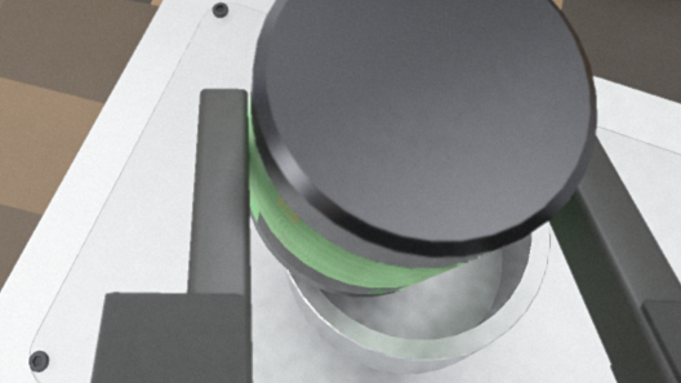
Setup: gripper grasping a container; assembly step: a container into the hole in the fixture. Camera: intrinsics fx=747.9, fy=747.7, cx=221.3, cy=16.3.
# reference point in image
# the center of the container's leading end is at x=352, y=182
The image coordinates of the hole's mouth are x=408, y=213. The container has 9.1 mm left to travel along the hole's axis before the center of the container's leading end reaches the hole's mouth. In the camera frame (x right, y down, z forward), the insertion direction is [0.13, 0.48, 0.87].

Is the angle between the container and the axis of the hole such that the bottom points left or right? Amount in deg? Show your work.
Bottom at x=352, y=182
50 mm back along its center line: x=394, y=122
If it were straight, that would be at x=359, y=102
The difference has a component of 37.8 px right
At about 5.67 px/mm, that's 37.8 / 5.67 = 6.7 mm
Its tail end leans asin(6.7 / 50) = 8° that way, so its bottom points left
Answer: 8° left

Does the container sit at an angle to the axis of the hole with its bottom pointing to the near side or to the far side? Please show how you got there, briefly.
Bottom at x=352, y=182
50 mm back along its center line: x=394, y=122
If it were straight, that would be at x=359, y=102
The difference has a component of 10.0 px to the near side
At about 5.14 px/mm, that's 10.0 / 5.14 = 1.9 mm
Its tail end leans asin(1.9 / 50) = 2° that way, so its bottom points to the far side
Answer: Far side

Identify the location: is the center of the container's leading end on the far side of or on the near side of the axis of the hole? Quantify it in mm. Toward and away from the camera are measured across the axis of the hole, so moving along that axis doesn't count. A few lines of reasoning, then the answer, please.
Bottom at x=352, y=182, hole at x=408, y=213
Gap along the axis ≈ 9.1 mm
Pushed straight in, it lands at x=351, y=193
Its miss has a component of 5.1 px to the far side
Scale that way ≈ 3.96 px/mm
Offset = 5.1 / 3.96 = 1.3 mm
Answer: 1.3 mm to the far side

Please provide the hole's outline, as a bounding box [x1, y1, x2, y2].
[291, 105, 531, 340]

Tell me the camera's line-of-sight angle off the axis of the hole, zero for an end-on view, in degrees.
16

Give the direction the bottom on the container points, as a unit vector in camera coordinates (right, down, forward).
[0.01, 0.42, 0.91]
